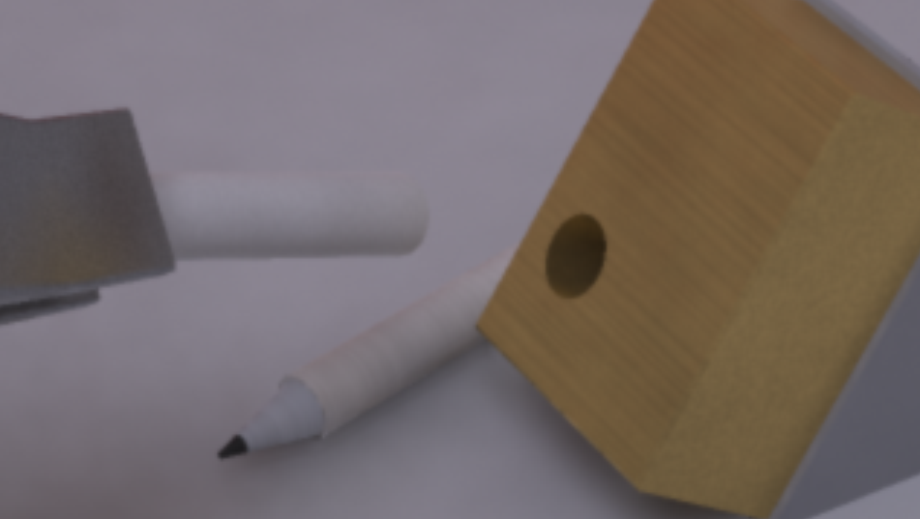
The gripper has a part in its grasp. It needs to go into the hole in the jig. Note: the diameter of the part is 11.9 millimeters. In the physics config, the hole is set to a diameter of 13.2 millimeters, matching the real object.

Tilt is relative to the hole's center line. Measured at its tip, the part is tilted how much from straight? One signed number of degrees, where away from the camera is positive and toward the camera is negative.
+6.4°
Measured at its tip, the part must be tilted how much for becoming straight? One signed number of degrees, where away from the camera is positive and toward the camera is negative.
-6.4°
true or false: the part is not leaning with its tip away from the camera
false
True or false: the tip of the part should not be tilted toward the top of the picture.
True
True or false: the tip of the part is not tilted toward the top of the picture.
False
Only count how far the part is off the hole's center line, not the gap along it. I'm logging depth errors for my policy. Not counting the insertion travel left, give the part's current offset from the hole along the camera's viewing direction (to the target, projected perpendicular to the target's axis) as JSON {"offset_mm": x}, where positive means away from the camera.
{"offset_mm": 2.7}
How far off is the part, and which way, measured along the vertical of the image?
1.3 mm toward the bottom
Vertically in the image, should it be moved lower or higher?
Higher
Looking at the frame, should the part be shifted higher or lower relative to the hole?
Higher
